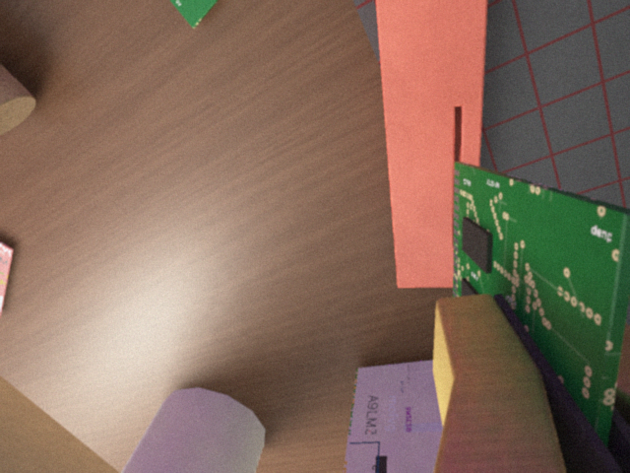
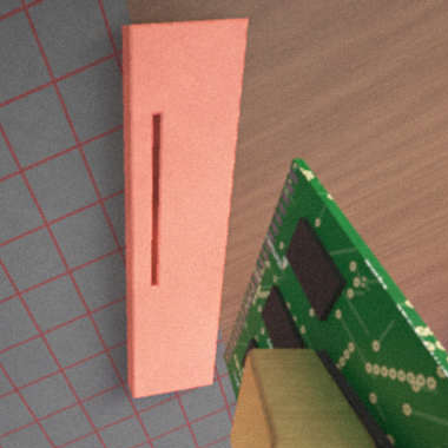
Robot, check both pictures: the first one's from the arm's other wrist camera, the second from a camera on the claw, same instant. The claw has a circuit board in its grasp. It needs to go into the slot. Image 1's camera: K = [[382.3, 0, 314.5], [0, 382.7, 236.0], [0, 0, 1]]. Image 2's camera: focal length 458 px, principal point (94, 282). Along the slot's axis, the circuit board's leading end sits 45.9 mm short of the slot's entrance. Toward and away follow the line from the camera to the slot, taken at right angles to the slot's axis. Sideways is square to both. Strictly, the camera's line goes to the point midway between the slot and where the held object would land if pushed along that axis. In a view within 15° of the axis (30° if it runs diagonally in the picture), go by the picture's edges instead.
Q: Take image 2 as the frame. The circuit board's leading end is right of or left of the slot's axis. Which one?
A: Right
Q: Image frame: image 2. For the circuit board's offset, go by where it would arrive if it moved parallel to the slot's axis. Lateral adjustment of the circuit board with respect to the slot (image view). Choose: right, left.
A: Left
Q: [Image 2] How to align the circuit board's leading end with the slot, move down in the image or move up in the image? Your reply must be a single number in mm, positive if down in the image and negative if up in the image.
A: +1.9
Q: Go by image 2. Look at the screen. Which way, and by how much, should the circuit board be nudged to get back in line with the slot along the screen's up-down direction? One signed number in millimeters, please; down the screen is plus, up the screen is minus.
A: +1.9 mm
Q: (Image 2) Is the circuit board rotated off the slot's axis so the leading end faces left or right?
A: Right
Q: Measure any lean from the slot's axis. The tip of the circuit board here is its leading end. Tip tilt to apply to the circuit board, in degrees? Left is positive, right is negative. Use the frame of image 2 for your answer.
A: +9°
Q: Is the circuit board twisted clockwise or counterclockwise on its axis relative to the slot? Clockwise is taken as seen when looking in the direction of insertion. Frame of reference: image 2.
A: Clockwise
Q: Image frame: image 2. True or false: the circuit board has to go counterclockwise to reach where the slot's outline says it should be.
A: True.
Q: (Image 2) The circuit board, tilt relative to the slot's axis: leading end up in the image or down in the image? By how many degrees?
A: Up, 15°
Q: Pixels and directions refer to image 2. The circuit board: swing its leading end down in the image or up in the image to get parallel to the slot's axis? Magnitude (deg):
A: Down, 15°
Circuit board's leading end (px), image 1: (456, 264)
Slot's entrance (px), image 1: (457, 182)
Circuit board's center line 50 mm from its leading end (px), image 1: (577, 406)
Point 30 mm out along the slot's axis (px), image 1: (470, 225)
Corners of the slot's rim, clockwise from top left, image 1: (455, 107), (462, 106), (459, 245), (453, 245)
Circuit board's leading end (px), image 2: (255, 275)
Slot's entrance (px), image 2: (155, 208)
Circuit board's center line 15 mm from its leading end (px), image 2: (280, 333)
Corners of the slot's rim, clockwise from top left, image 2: (153, 115), (161, 114), (157, 286), (151, 287)
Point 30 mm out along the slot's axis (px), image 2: (197, 252)
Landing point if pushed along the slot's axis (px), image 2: (174, 201)
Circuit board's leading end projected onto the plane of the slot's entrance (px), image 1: (440, 188)
